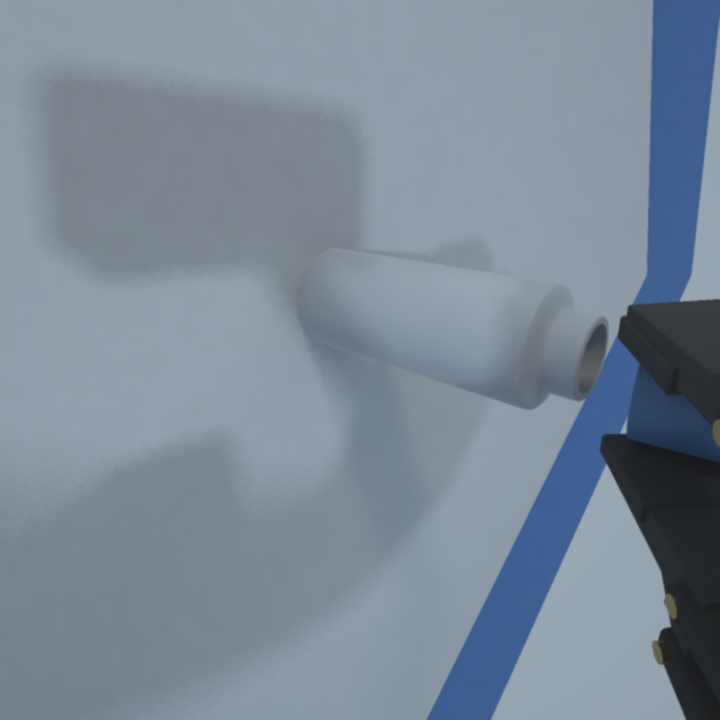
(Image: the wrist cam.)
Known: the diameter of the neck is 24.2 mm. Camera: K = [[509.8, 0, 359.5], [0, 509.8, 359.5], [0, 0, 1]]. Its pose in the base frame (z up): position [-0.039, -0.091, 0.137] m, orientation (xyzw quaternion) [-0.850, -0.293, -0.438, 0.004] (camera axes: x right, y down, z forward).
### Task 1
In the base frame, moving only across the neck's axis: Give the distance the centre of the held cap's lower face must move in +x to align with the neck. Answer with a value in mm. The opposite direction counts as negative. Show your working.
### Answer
Move down in the image ≈ -3.3 mm, along [0.45, -0.89, 0.00]
Move away from the camera ≈ 0.0 mm, along [0.89, 0.45, 0.00]
x: -3.3 × 0.45 + 0.0 × 0.89 = -1.5 mm
Answer: -1.5

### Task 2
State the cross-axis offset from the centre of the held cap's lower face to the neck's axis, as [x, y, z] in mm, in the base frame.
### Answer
[-1.5, 3.0, 0.0]

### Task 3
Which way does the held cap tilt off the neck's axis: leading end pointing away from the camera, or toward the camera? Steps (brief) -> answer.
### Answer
Leading end at [640, 384]
10 mm back along its center line: [685, 393]
If it were straight, that would be at [685, 395]
The difference has a component of 0.4 px away from the camera
At about 0.5 px/mm, that's 0.4 / 0.5 = 0.8 mm
Its rear end leans asin(0.8 / 10) = 5° that way, so its leading end points toward the camera
Answer: Toward

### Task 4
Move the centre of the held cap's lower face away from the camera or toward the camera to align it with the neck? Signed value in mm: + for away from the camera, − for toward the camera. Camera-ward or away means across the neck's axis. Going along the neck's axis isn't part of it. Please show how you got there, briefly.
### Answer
Leading end at [640, 384], neck at [593, 359]
Gap along the axis ≈ 12.7 mm
Pushed straight on, it lands at [589, 371]
Its miss has a component of 0.0 px toward the camera
Scale that way ≈ 1.01 px/mm
Offset = 0.0 / 1.01 = 0.0 mm
Answer: 0.0

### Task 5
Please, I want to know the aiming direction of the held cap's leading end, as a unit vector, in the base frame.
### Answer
[-0.05, -0.09, -1.00]

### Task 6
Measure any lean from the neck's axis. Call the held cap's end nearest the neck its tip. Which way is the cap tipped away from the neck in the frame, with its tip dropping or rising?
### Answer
dropping

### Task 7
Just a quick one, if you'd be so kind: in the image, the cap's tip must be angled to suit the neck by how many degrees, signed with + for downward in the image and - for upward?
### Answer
-3°
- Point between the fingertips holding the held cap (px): [660, 386]
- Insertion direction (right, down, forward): [-0.75, -0.25, 0.62]
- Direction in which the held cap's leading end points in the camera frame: [-0.81, -0.20, 0.56]
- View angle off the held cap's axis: 85°
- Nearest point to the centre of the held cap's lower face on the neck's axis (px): [644, 371]
